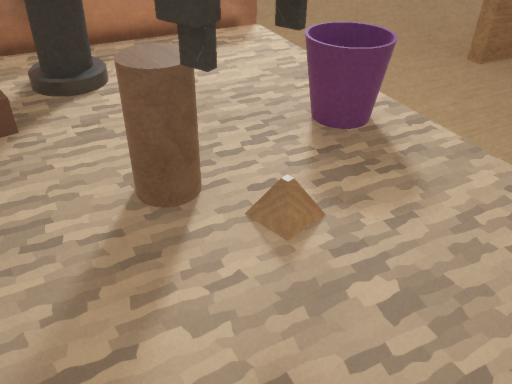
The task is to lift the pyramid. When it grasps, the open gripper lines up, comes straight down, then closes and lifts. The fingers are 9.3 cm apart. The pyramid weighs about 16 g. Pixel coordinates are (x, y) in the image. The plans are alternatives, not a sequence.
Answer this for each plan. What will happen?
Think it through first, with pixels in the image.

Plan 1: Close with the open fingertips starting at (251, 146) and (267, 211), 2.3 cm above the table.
Way in: clear.
The fingers overlap it by 0.6 cm from their tips.
They only catch its edge, so the first finger pushes it aside.
Answer: A finger catches its edge, and pushes it aside.

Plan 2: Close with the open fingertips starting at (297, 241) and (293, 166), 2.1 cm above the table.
Way in: clear.
The fingers overlap it by 1.3 cm from their tips.
They meet a corner or a slope.
That's too steep for friction to hold.
Answer: It slips out of the fingers as they lift.
